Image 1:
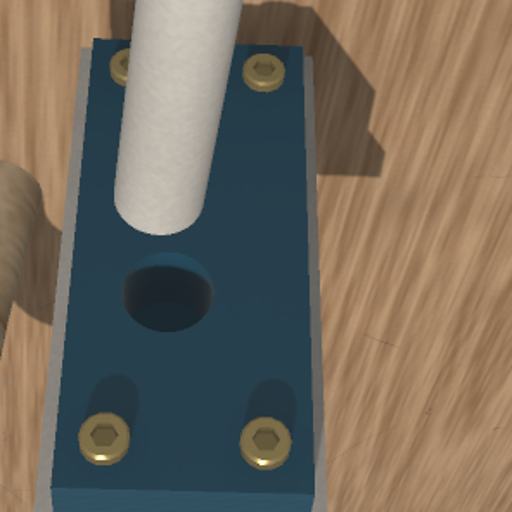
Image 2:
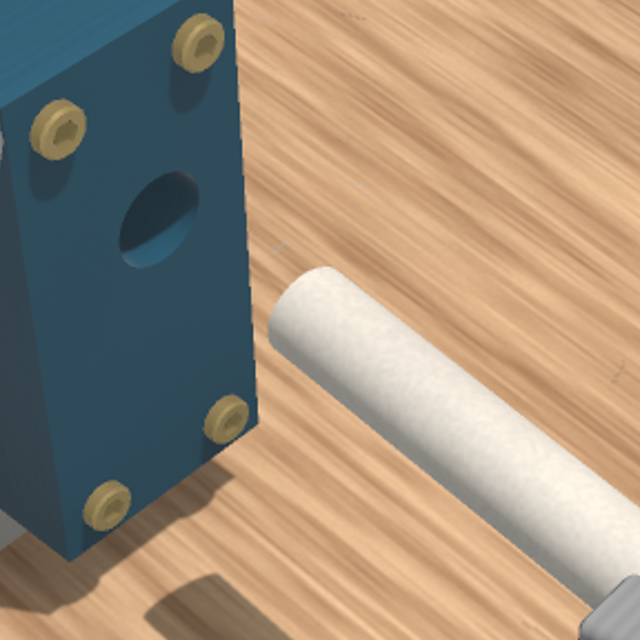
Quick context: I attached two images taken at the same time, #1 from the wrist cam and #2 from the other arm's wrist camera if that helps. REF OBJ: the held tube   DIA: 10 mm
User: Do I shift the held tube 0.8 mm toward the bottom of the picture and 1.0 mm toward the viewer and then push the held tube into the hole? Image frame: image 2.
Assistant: No. Tilt the held tube's rear end 4° toward the top of the picture and 2° away from the viewer, pivoting on its tip. Then make that move, and guide it straight in.
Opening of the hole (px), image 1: (167, 291)
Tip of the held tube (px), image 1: (158, 196)
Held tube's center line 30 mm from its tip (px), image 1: (186, 19)
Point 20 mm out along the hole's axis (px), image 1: (170, 197)
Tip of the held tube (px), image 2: (306, 310)
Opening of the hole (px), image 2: (159, 219)
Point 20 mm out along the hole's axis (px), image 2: (299, 315)
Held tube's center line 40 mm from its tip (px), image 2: (590, 537)
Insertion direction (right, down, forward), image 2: [-0.75, -0.52, 0.39]
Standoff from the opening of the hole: 19.7 mm
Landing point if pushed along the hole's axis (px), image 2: (169, 216)
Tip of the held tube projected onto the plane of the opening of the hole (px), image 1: (157, 288)
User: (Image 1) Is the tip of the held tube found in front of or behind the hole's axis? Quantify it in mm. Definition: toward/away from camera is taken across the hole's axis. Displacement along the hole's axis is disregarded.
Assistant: Behind, 0.4 mm
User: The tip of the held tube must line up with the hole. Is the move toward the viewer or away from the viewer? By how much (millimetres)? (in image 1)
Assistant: Toward, 0.4 mm
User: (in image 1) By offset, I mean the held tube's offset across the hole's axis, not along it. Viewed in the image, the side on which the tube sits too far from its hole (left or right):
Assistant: Left
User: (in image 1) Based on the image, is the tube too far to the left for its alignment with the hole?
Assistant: Yes
